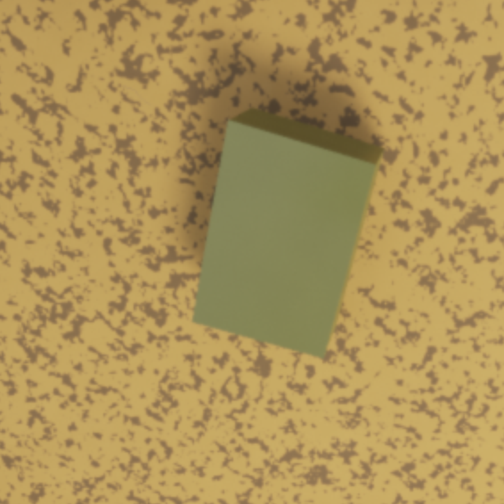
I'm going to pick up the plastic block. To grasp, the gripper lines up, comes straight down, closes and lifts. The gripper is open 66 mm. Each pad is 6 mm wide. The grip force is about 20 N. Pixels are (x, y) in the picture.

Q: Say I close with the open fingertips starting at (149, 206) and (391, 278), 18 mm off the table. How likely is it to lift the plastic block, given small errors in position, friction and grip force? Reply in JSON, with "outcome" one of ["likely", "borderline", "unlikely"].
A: {"outcome": "likely"}
